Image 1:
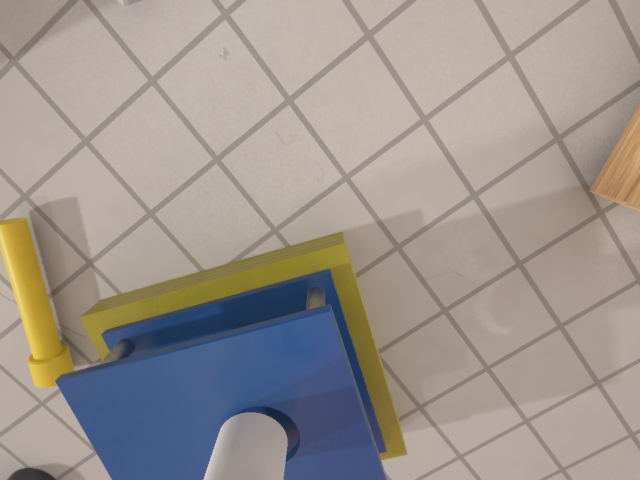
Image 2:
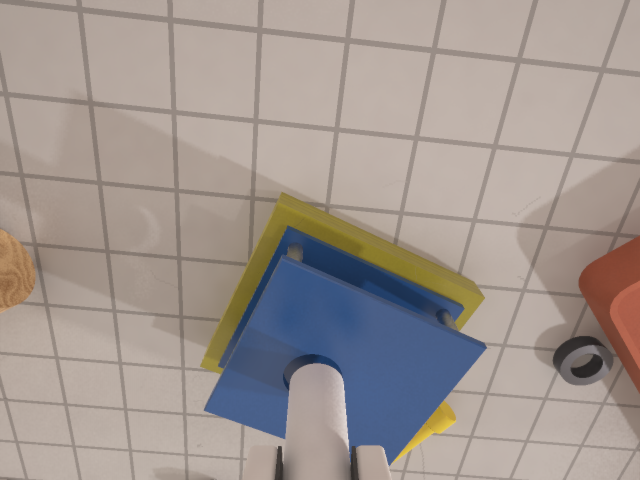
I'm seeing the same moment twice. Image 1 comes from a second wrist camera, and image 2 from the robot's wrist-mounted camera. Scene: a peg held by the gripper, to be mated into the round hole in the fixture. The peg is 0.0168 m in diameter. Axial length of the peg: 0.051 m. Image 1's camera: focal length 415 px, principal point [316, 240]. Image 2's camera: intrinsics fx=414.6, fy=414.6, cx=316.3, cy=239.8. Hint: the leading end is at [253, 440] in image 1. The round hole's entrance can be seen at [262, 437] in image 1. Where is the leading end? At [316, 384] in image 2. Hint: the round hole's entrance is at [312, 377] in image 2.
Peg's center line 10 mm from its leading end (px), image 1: [245, 475]
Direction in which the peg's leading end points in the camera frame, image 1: [0.03, -0.31, 0.95]
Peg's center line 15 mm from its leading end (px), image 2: [316, 423]
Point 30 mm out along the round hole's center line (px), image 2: [310, 464]
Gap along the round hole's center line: 1.3 mm
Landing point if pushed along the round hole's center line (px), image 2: [316, 381]
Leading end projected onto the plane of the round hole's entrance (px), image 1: [253, 436]
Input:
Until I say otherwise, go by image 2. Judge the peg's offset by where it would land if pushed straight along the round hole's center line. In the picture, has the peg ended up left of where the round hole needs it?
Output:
No
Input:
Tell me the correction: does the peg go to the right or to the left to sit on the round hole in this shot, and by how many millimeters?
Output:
To the left, 1.3 millimeters
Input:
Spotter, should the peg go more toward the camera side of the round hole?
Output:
Yes
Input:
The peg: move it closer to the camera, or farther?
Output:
Closer
